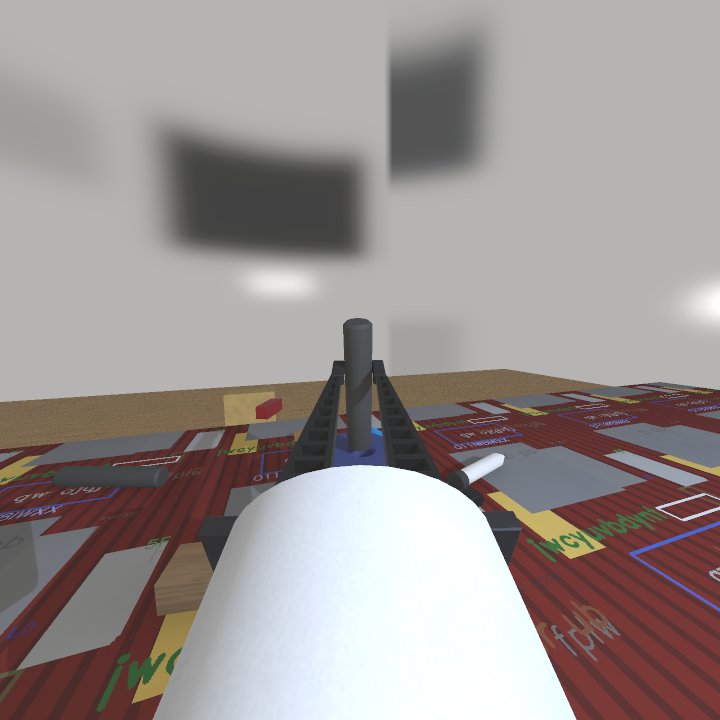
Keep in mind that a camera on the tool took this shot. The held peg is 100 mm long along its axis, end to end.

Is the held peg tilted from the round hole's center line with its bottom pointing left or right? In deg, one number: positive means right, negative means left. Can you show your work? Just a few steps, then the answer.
Bottom at [359, 444]
50 mm back along its center line: [358, 389]
If it were straight, that would be at [358, 381]
The difference has a component of 0.1 px right
At about 1.35 px/mm, that's 0.1 / 1.35 = 0.1 mm
Its tail end leans asin(0.1 / 50) = 0° that way
So: 0
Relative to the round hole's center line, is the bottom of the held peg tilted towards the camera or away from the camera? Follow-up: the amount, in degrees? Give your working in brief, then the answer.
If it were straight, the held peg would be seen about 67° from end-on
It's seen about 48° from end-on
Its tail end leans 67 - 48 = 19° towards the camera, so its bottom points away from the camera
So: 19° away
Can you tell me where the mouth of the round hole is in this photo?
[360, 450]
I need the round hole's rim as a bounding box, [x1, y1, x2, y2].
[348, 445, 373, 456]
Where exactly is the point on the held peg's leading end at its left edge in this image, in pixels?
[350, 444]
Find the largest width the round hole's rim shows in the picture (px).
24
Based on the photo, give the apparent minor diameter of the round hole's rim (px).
10
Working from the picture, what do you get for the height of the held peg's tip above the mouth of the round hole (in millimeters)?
4.8
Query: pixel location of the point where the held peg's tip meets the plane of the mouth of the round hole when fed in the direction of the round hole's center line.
[359, 450]
